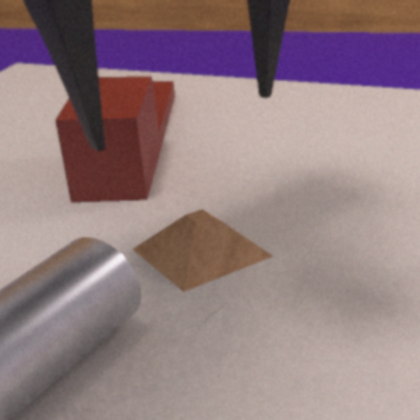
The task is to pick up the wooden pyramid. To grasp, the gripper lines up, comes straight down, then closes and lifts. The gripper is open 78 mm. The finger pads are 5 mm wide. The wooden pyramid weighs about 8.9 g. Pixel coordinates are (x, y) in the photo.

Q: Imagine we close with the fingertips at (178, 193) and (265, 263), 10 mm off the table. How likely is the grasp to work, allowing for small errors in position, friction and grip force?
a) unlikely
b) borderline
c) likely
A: a
